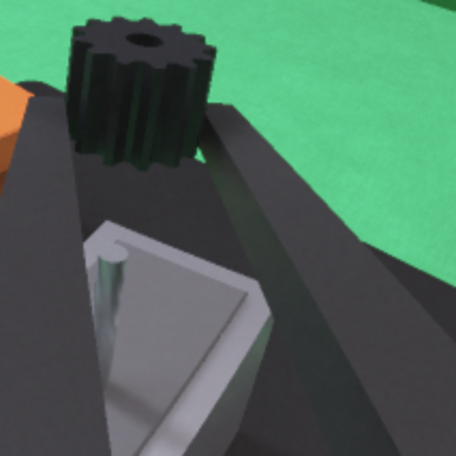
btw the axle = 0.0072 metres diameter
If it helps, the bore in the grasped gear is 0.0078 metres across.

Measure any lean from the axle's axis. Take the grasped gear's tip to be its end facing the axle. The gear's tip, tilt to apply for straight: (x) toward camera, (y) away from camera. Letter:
y

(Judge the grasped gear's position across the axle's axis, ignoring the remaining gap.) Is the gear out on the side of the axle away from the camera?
No
